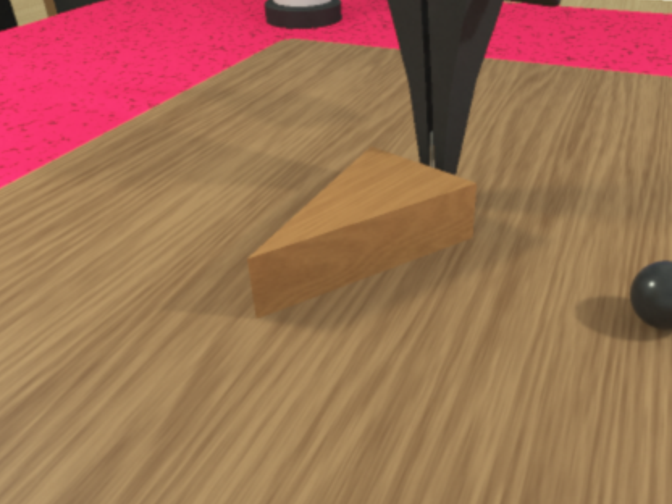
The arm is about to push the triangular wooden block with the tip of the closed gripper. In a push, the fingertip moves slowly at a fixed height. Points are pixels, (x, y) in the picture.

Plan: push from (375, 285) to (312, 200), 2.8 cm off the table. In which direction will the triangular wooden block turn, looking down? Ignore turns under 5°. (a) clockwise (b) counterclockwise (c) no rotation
a
